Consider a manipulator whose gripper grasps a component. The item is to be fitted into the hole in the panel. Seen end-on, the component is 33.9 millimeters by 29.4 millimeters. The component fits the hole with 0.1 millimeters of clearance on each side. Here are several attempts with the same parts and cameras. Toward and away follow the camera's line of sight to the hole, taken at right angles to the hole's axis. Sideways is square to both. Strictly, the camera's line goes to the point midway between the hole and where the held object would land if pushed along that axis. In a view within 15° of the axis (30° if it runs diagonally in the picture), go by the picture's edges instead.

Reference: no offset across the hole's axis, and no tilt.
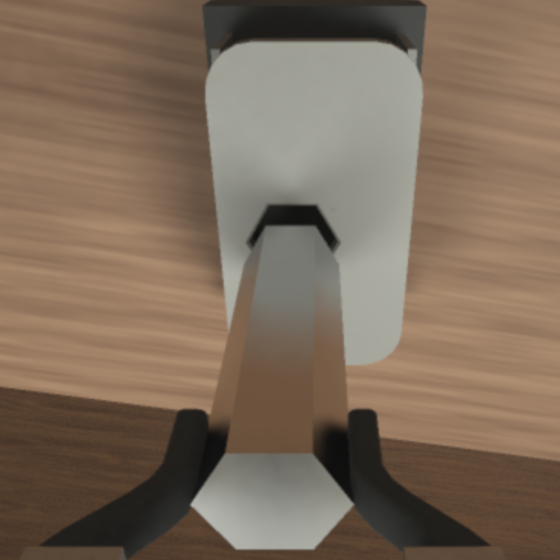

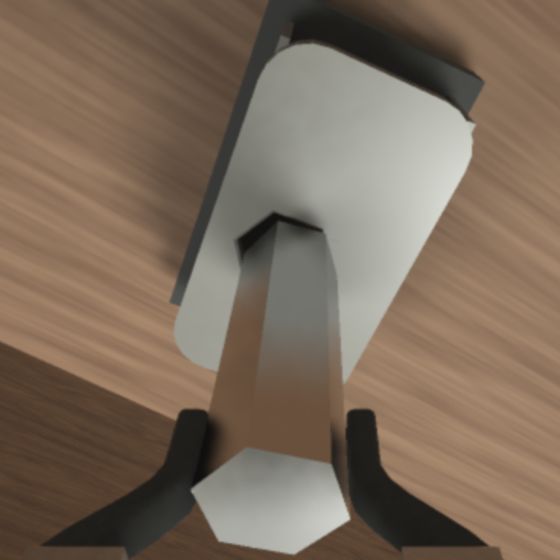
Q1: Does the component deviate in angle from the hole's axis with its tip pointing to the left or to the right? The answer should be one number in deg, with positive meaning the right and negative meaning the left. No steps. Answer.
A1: 0.0

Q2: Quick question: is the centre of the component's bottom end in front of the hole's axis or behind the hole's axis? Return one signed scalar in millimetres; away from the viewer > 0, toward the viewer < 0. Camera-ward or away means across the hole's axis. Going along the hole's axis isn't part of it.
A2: 1
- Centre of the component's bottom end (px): (291,264)
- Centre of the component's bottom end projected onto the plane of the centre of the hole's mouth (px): (291,261)
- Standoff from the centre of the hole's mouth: 2 mm

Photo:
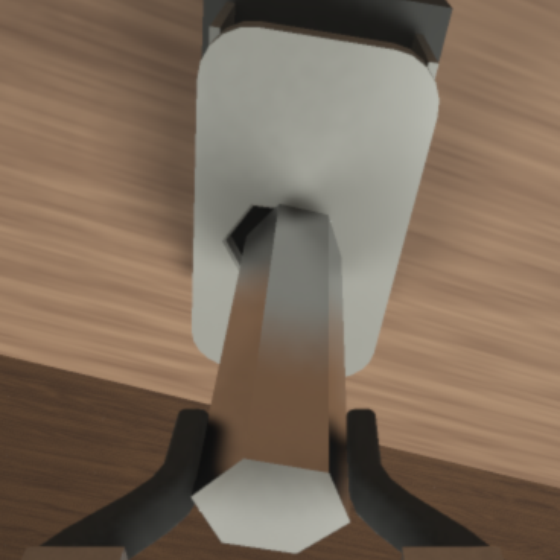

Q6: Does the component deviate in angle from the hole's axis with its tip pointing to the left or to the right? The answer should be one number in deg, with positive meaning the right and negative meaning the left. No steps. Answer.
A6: 0.0

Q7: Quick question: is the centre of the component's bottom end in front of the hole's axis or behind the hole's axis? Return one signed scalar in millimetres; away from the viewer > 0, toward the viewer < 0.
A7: -2
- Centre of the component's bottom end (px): (294,246)
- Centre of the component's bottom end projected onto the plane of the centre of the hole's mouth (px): (294,246)
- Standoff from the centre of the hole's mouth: 0 mm

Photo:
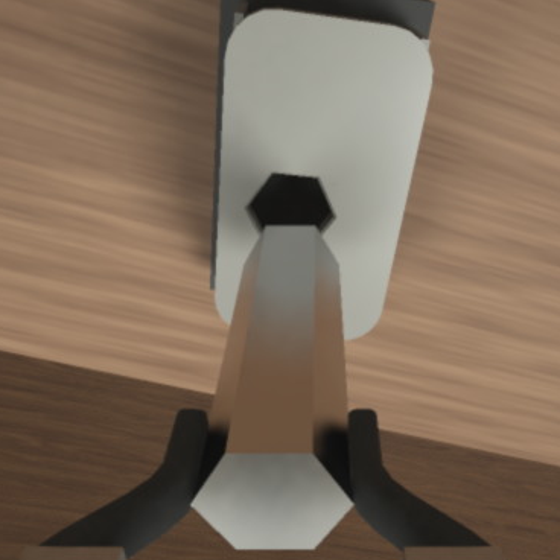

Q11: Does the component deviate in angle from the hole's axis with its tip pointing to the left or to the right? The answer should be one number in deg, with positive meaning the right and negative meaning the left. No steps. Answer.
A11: 2.8

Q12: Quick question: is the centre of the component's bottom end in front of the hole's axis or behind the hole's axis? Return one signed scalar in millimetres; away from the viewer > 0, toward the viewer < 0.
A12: 7
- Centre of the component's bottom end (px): (291,264)
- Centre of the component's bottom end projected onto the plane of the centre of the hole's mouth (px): (290,229)
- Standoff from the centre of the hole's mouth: 31 mm

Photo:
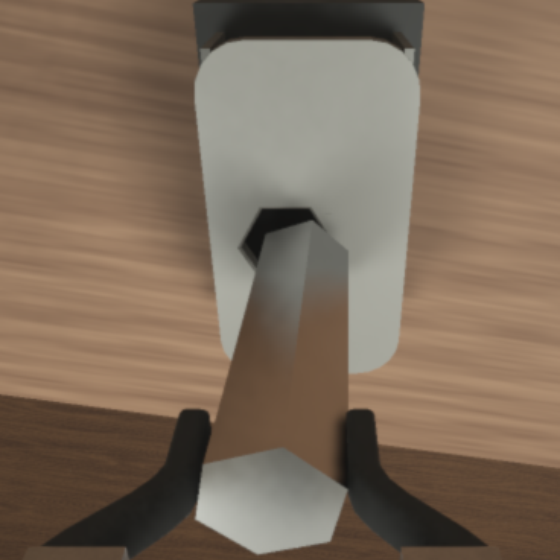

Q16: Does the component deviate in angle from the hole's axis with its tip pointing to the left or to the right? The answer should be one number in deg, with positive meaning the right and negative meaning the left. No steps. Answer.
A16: 2.4

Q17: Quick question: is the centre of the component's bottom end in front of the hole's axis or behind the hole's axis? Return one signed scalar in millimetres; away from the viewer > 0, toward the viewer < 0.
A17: 1
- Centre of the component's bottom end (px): (303,263)
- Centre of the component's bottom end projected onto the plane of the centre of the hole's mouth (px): (303,251)
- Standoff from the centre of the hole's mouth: 10 mm

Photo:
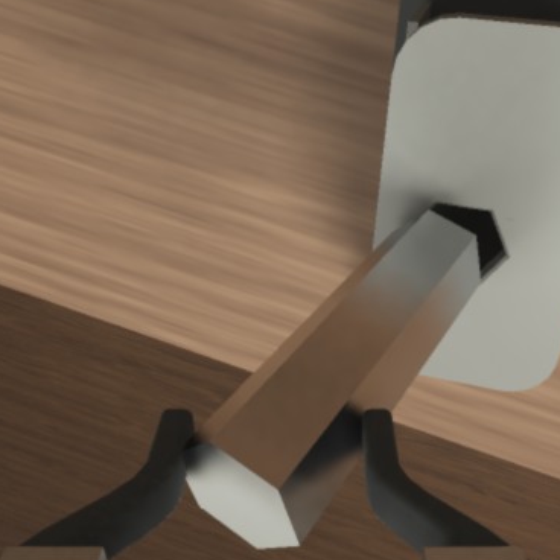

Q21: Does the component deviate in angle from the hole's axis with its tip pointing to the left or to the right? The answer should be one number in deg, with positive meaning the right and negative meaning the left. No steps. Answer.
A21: 16.9

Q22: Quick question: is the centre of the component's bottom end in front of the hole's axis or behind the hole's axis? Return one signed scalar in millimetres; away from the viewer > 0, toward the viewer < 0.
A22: 0
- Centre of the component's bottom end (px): (435,257)
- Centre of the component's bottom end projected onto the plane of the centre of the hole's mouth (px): (437,244)
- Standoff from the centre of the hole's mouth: 9 mm

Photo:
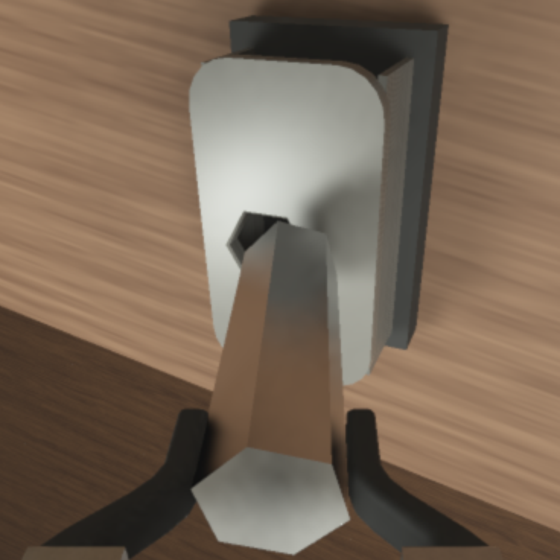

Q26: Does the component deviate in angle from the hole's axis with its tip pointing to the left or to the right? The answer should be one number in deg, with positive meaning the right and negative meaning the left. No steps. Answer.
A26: -15.9

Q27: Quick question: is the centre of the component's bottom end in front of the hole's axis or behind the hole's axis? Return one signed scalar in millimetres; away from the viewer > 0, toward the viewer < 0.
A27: -16
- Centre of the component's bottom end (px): (291,264)
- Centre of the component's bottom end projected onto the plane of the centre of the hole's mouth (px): (309,245)
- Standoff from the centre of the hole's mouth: 17 mm

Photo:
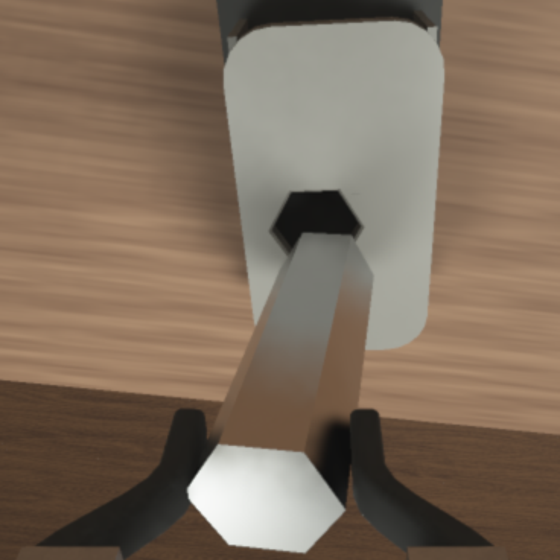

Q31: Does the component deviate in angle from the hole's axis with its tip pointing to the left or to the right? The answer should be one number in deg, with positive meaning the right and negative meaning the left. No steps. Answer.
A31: 7.5

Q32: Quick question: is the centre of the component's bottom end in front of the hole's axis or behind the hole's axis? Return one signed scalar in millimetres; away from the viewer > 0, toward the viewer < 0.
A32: 7
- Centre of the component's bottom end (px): (326,272)
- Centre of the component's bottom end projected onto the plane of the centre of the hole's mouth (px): (325,246)
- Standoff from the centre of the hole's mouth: 20 mm
